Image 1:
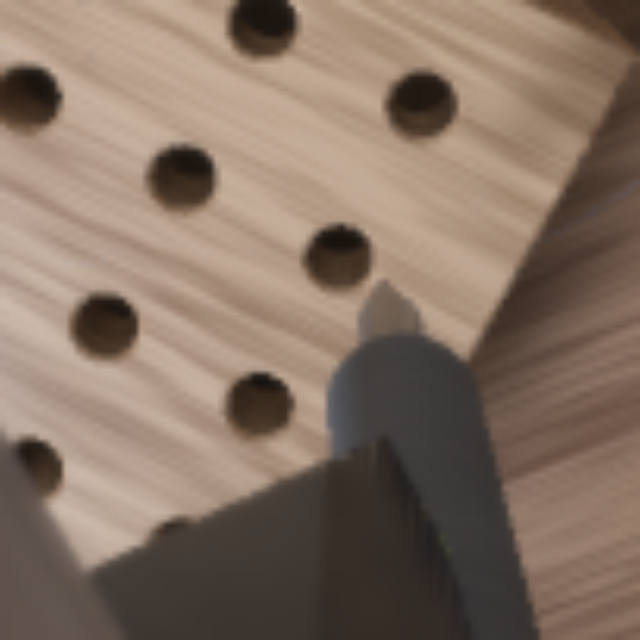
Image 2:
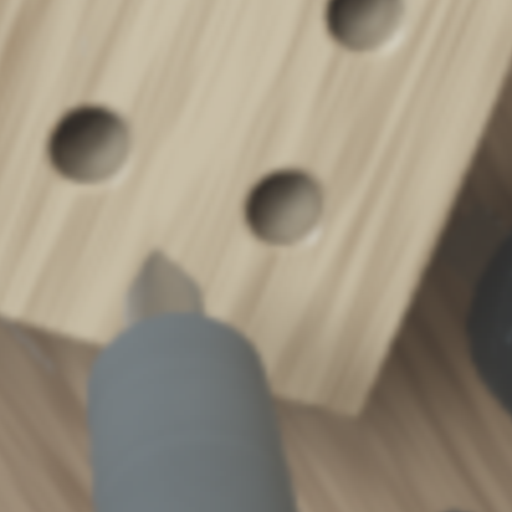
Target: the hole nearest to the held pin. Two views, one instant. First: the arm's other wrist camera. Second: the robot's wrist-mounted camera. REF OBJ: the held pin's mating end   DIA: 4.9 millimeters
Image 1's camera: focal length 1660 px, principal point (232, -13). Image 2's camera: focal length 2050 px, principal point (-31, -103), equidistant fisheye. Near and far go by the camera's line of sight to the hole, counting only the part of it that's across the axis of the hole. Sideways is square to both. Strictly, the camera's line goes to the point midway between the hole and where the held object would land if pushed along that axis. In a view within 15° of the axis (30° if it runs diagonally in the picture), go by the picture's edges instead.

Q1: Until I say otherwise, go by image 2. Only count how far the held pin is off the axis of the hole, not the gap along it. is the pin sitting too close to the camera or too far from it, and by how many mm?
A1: too far from the camera, 4 mm
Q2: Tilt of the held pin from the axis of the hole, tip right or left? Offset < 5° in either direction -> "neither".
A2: Right
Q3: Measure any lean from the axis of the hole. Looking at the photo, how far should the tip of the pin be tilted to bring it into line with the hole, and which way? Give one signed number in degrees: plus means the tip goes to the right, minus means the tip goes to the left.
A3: -9°
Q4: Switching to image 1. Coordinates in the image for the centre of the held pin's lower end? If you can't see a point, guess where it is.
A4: (383, 282)
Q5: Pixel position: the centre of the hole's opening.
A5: (341, 258)
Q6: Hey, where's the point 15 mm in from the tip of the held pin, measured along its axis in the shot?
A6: (397, 372)
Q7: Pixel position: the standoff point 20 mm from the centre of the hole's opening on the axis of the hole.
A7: (338, 332)
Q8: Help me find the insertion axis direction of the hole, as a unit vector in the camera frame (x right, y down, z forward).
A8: [0.08, -0.12, 0.99]
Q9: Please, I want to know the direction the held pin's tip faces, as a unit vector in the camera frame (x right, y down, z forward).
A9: [0.02, -0.26, 0.97]
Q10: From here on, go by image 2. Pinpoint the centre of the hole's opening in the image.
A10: (91, 148)
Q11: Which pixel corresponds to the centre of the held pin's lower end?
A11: (155, 252)
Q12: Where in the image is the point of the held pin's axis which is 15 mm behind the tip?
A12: (172, 359)
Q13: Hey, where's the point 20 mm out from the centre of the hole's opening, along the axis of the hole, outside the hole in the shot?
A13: (146, 247)
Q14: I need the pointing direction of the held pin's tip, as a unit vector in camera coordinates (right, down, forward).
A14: [0.02, -0.26, 0.97]
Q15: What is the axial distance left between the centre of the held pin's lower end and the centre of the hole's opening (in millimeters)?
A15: 13
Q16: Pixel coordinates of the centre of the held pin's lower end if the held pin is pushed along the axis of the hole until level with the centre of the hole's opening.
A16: (120, 190)
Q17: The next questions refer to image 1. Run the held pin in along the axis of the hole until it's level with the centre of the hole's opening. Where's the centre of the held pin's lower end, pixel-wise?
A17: (380, 239)
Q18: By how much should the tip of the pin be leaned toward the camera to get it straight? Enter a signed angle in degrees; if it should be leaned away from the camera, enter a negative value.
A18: -8°
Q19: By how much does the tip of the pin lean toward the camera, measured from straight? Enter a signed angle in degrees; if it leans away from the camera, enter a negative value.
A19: 8°
